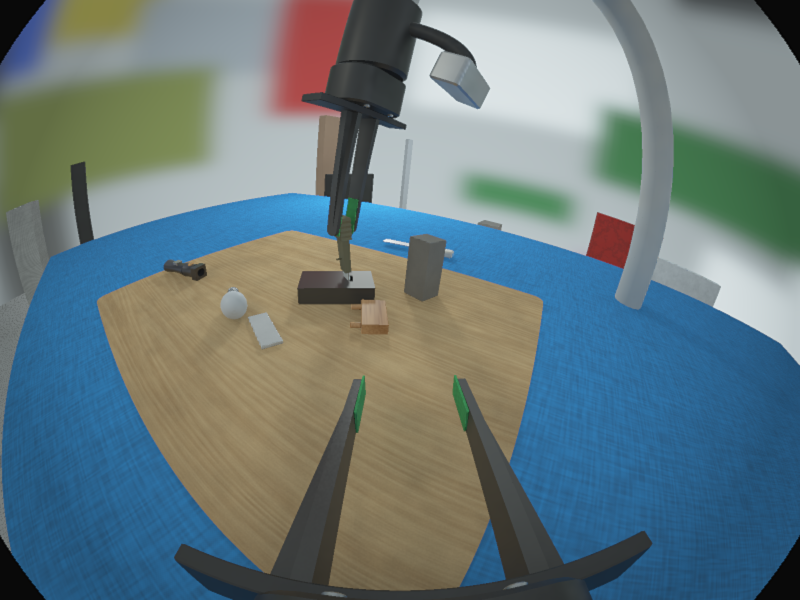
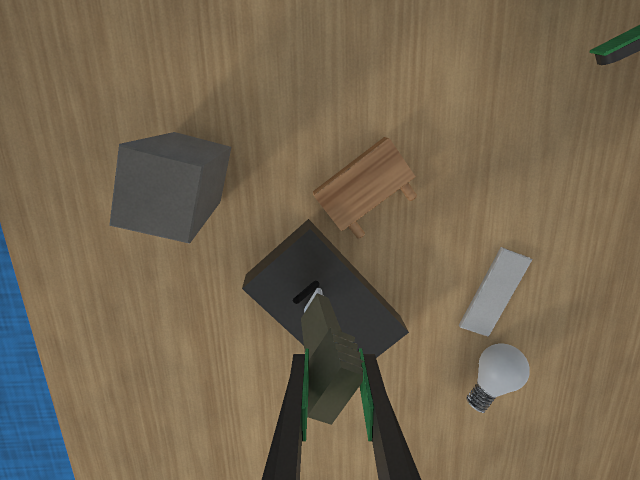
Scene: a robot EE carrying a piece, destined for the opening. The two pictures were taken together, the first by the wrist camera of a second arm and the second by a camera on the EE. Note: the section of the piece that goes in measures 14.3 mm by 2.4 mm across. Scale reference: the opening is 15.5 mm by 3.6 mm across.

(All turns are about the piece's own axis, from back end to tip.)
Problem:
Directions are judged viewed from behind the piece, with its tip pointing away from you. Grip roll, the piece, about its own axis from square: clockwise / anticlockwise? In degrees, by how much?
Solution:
Clockwise, 30.1°

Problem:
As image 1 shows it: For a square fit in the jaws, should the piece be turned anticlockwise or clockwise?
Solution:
Anticlockwise

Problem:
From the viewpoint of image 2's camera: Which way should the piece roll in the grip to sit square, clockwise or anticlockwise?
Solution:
Anticlockwise
